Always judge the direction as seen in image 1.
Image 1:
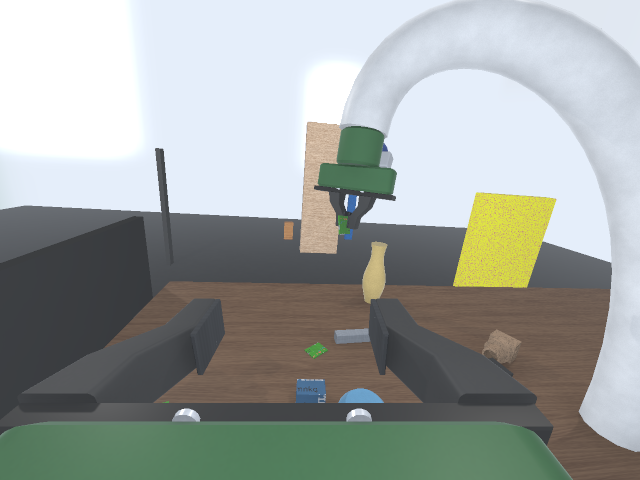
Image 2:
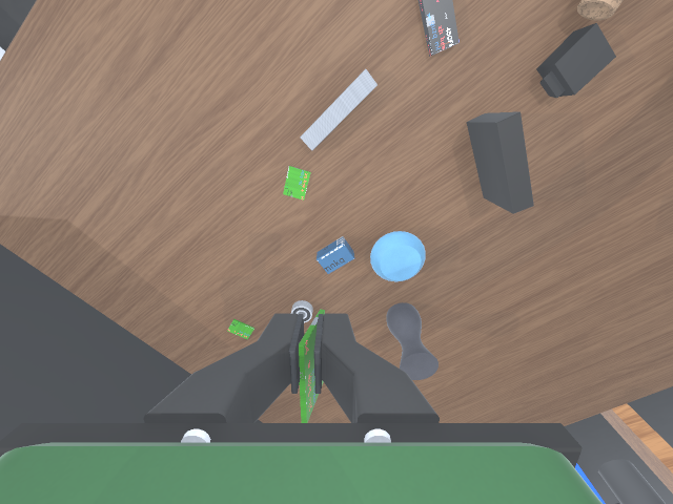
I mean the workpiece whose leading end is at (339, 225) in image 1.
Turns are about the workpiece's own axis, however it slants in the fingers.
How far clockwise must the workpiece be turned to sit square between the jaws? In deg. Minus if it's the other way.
14
